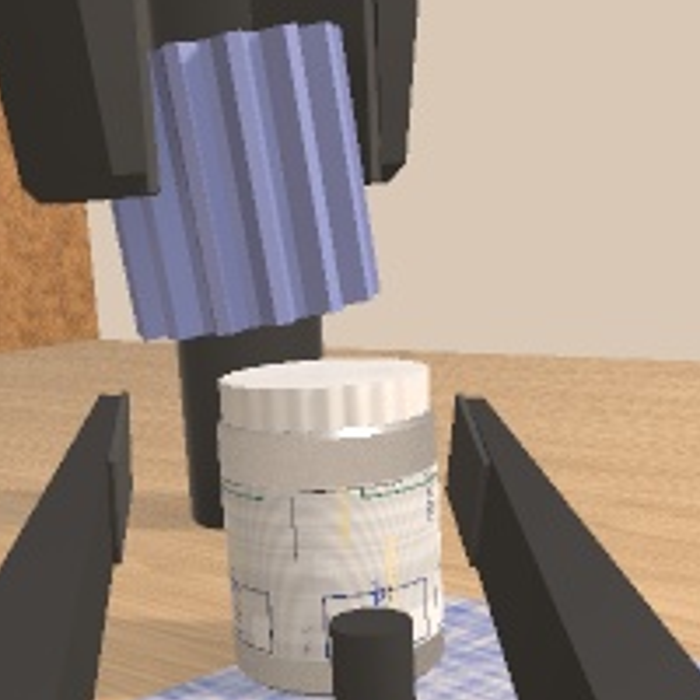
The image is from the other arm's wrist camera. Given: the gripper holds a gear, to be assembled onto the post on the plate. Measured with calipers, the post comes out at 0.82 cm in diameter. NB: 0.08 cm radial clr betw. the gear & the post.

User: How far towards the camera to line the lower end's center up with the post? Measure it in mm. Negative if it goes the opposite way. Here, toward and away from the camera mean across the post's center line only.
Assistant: -1.0
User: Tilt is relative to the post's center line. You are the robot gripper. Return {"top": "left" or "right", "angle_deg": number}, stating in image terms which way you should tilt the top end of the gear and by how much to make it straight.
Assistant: {"top": "right", "angle_deg": 6.3}
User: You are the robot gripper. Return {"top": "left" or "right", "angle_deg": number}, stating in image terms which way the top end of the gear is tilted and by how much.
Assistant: {"top": "left", "angle_deg": 6.3}
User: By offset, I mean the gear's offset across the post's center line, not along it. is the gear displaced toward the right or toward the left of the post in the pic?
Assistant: toward the left
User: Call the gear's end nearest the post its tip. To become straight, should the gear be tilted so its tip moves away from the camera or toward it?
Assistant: It should be tilted so its tip moves toward the camera.
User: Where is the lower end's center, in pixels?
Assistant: (258, 313)
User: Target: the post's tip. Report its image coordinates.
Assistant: (370, 621)
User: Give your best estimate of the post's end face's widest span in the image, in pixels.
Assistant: 83 px
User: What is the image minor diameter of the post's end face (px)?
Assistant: 29 px
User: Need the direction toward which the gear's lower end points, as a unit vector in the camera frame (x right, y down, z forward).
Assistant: [0.18, 0.95, 0.27]
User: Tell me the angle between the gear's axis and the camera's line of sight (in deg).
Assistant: 83.6 deg
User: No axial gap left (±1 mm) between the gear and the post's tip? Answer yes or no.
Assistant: no
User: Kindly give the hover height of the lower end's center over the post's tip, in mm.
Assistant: 30.8 mm
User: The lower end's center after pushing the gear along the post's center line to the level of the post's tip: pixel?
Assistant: (281, 629)
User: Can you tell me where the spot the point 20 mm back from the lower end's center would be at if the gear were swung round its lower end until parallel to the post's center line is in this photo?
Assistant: (242, 84)
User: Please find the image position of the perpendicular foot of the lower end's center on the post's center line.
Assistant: (354, 306)
